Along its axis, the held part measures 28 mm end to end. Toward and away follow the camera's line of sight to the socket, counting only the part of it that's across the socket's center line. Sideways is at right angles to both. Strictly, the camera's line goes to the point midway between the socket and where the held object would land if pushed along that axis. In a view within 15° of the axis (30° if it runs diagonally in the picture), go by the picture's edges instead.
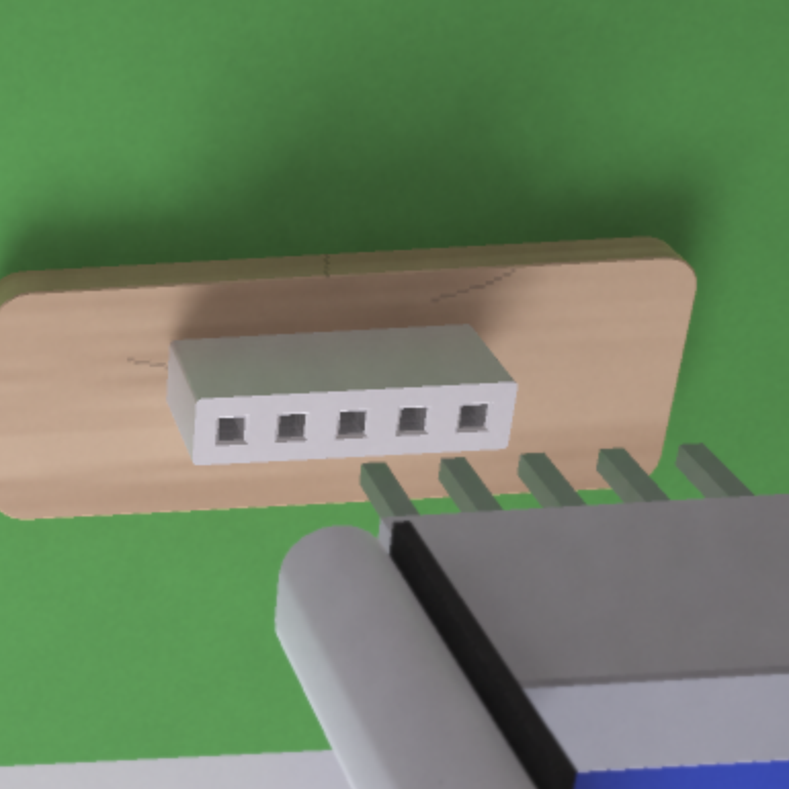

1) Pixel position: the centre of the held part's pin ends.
(530, 463)

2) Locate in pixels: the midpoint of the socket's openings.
(353, 424)

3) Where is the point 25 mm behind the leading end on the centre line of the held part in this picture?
(711, 690)

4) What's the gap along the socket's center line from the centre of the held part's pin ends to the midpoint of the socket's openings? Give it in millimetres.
34 mm

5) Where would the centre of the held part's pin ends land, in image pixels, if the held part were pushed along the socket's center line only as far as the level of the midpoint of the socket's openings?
(374, 253)

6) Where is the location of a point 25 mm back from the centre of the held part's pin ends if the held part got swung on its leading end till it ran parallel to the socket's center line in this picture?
(704, 697)

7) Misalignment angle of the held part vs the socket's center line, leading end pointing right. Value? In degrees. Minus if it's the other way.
-1

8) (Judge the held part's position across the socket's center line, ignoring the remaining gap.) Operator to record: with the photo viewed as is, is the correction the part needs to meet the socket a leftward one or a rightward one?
Leftward

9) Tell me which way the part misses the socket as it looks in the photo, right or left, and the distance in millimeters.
Right, 9 millimeters

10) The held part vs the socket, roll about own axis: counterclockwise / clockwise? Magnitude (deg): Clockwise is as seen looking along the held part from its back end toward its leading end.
0 degrees

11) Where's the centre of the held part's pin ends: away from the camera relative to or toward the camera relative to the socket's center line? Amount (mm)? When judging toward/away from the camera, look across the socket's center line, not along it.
toward, 13 mm

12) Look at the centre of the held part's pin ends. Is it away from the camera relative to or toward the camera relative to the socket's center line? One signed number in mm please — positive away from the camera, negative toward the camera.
-13
